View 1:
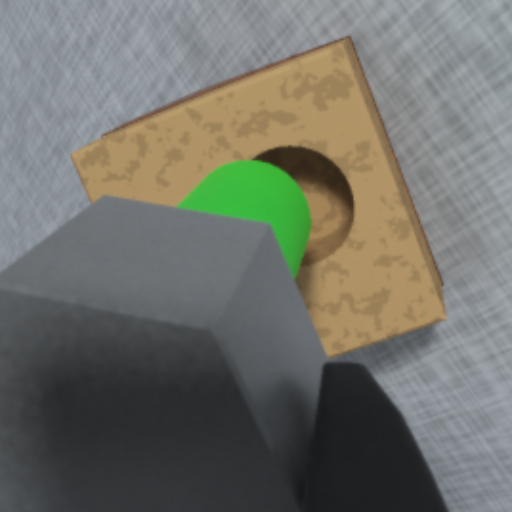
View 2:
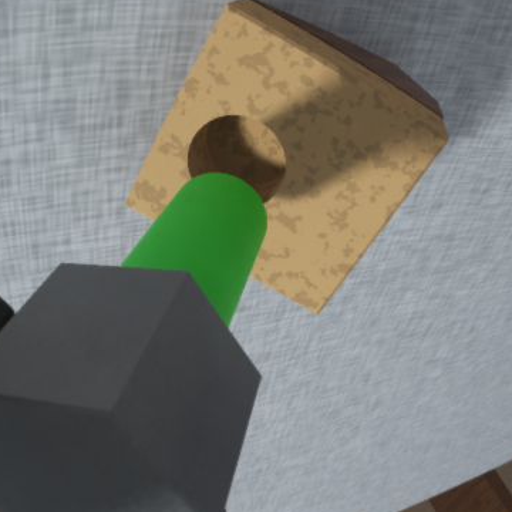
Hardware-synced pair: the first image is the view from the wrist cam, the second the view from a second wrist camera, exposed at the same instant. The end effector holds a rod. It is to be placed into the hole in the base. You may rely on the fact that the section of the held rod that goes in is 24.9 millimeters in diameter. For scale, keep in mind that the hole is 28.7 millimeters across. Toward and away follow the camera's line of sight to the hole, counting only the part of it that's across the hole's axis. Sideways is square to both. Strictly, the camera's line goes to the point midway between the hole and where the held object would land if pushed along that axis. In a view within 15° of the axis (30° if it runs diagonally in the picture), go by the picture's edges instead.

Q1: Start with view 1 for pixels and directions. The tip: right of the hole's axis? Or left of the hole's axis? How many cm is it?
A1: Left, 0.65 cm
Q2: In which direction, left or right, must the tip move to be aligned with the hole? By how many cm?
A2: Right, 0.65 cm
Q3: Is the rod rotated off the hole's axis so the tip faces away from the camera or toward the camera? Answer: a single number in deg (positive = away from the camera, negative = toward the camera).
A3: 0
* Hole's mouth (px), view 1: (291, 207)
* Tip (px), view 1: (249, 221)
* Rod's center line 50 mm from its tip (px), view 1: (191, 315)
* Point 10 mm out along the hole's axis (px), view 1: (286, 219)
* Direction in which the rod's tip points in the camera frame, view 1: [0.00, -0.27, 0.96]
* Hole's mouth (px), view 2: (235, 163)
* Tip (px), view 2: (219, 219)
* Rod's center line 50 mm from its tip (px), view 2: (156, 329)
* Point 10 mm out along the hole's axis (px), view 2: (227, 175)
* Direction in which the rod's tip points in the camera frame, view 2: [0.13, -0.51, 0.85]
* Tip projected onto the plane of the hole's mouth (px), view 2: (239, 185)
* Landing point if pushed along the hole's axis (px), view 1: (267, 192)
